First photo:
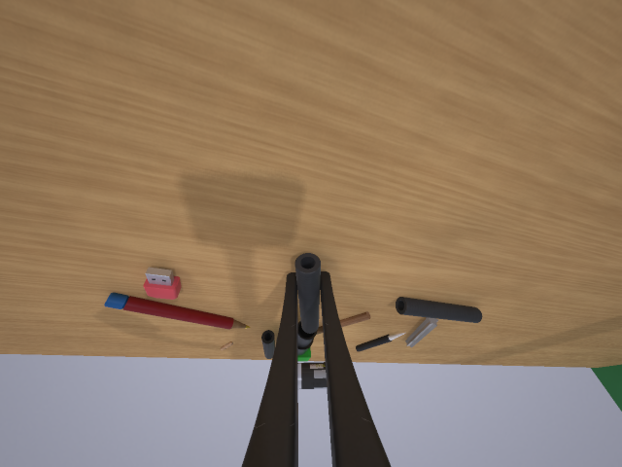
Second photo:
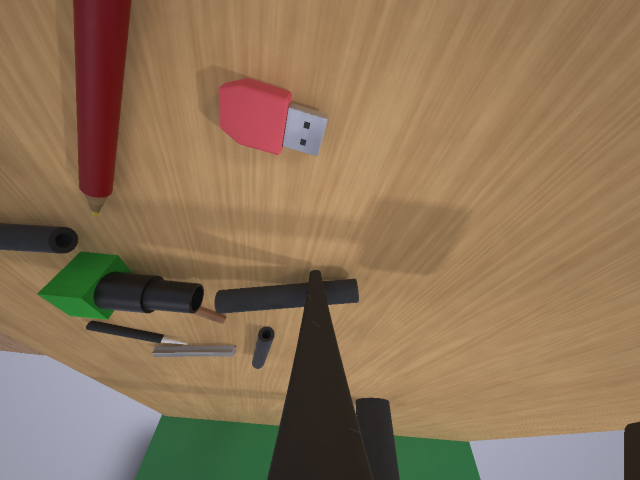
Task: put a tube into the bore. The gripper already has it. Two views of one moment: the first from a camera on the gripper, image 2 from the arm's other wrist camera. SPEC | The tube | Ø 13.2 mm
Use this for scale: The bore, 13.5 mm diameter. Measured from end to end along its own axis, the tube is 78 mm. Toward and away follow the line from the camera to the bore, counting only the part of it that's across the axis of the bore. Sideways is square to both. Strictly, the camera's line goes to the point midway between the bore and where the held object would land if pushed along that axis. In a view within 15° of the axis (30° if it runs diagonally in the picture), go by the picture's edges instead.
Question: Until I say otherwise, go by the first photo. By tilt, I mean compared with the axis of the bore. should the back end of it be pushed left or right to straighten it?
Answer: right

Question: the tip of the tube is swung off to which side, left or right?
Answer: right
